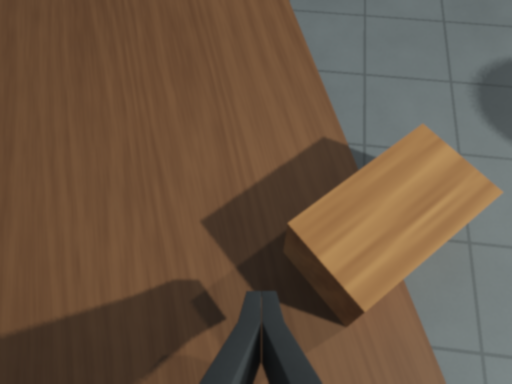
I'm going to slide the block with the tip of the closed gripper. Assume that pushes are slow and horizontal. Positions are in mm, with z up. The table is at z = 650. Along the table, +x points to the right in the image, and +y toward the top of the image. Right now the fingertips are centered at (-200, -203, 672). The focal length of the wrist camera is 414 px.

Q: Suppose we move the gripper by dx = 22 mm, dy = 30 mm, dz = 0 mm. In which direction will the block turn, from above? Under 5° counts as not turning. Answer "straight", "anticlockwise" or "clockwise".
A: clockwise

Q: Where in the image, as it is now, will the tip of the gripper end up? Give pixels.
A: (318, 230)

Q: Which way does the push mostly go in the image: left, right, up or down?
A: up

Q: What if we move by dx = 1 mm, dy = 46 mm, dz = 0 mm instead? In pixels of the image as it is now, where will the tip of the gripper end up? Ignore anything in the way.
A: (264, 193)

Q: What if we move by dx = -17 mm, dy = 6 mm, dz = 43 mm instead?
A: (196, 256)

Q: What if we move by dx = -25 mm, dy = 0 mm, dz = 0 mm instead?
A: (190, 311)
